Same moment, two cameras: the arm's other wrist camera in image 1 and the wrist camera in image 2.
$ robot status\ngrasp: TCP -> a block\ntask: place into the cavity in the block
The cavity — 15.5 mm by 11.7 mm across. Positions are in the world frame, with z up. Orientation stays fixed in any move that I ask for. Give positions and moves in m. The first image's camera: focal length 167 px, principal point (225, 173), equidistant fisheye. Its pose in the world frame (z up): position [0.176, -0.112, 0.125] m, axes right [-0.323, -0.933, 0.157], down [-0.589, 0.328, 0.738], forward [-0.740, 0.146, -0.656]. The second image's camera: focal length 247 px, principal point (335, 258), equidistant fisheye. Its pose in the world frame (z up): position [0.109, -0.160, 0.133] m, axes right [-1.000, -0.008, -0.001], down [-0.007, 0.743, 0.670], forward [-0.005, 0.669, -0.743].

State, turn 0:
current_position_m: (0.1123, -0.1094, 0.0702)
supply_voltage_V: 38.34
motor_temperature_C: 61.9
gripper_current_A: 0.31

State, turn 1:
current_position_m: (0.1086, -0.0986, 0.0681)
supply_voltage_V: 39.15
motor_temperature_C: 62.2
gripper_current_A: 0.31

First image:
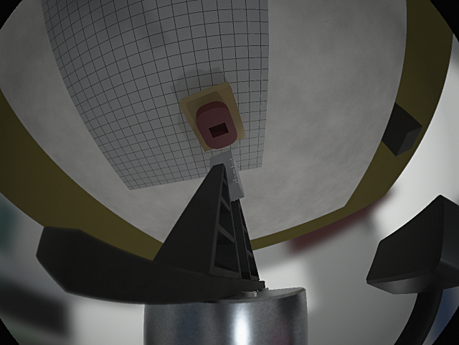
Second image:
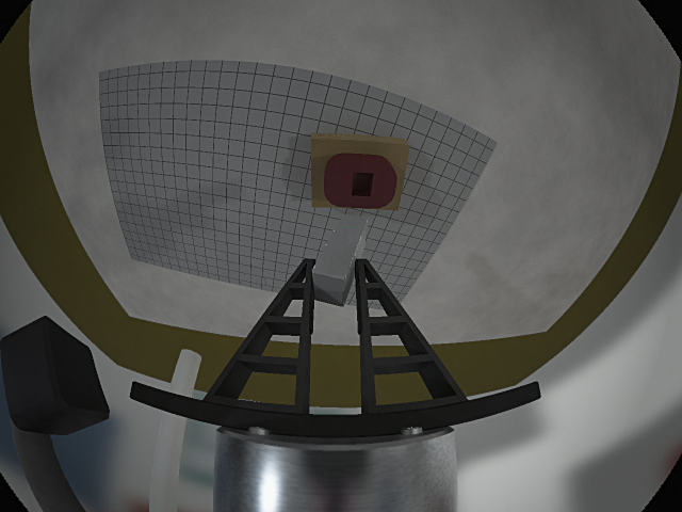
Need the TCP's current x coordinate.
0.1086 m
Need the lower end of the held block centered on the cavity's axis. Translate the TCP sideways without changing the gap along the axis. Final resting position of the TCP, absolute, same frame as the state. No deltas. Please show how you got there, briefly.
Now at (0.1086, -0.0986, 0.0681)
Move by (-0.0076, -0.0002, 0.0000)
x: 0.1086 - 0.0076 = 0.1010
y: -0.0986 - 0.0002 = -0.0988
z: 0.0681 + 0.0000 = 0.0681
=> (0.1010, -0.0988, 0.0681)
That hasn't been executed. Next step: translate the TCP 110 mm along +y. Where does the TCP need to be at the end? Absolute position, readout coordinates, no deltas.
(0.1086, 0.0114, 0.0681)
